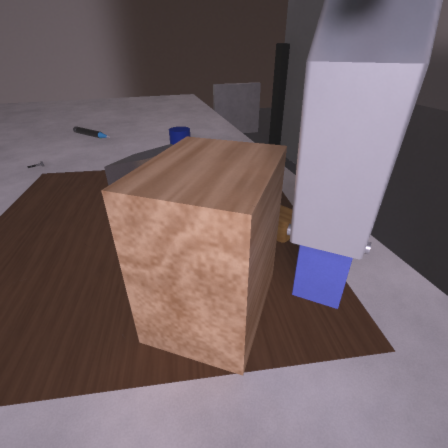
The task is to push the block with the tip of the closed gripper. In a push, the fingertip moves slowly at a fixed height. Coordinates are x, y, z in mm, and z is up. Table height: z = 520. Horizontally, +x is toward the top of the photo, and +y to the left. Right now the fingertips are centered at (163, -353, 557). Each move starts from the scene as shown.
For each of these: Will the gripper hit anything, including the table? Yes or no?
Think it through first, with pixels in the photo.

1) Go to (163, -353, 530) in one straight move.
Path of the gripper's tip: (316, 292) to (309, 326)
Height above the table: 37 mm to 10 mm
Nothing is in the way.
Answer: No

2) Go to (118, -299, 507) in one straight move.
Path of the gripper's tip: (316, 292) to (208, 437)
Height above the table: 37 mm to -13 mm
After 30 mm, a finger hits the block at (247, 275).
Answer: Yes

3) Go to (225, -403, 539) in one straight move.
Path of the gripper's tip: (316, 292) to (359, 246)
Height above the table: 37 mm to 19 mm
Nothing is in the way.
Answer: No

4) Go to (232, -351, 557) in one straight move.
Path of the gripper's tip: (316, 292) to (287, 220)
Height above the table: 37 mm to 37 mm
After 34 mm, a finger hits the block at (272, 193).
Answer: Yes

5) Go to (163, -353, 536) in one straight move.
Path of the gripper's tip: (316, 292) to (310, 319)
Height above the table: 37 mm to 16 mm
Nothing is in the way.
Answer: No
